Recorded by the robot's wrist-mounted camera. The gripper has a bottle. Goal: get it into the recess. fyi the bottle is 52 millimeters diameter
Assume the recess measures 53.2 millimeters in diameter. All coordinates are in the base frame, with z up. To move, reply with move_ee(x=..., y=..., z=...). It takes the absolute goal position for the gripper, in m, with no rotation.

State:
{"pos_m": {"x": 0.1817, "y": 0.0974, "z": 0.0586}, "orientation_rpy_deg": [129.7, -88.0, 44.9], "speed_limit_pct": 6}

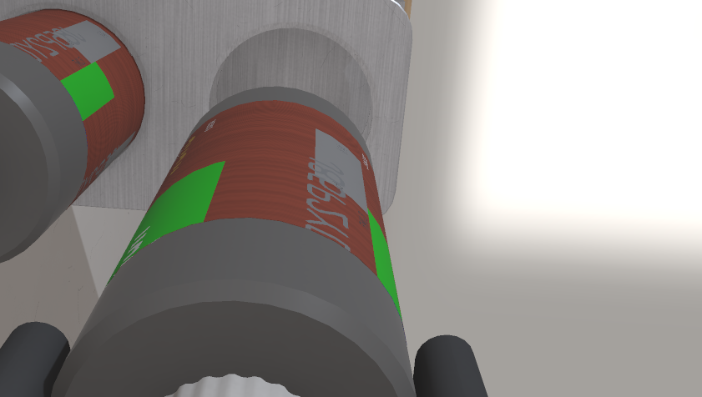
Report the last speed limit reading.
6%
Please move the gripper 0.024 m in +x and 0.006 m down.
move_ee(x=0.2057, y=0.0974, z=0.0526)
